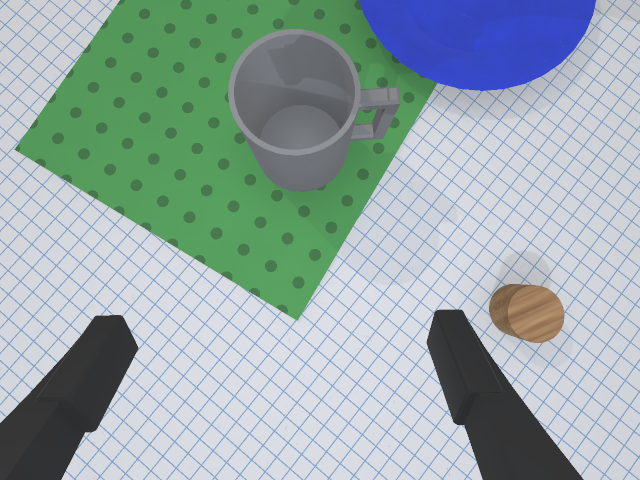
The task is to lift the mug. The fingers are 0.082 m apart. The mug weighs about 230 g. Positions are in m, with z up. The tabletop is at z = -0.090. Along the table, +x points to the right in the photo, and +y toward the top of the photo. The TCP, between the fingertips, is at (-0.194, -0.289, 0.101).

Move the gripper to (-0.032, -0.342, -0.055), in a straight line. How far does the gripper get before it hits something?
All the way

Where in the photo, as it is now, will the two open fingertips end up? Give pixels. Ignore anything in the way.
(469, 367) and (580, 365)

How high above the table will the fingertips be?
0.035 m
